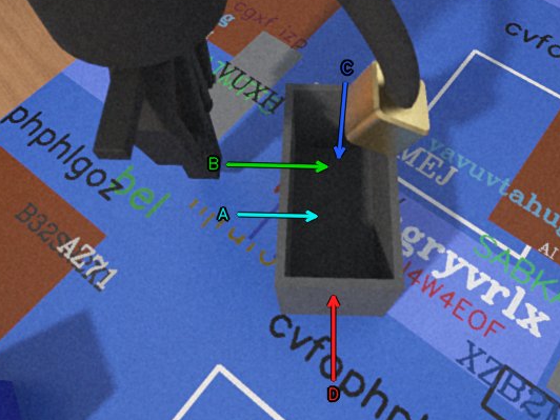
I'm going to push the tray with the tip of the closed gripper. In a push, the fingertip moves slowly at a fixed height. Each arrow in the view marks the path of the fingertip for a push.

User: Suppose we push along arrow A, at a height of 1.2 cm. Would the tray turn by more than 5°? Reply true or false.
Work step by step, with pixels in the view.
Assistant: The push goes from (238, 214) to (315, 216).
In the view, it goes mostly right.
The center of mass is at (335, 205). Projected to the push's height, it's at (333, 214).
The push's line passes through the center of mass.
Pushing right, through the center of mass, slides it with almost no turn.
Answer: false
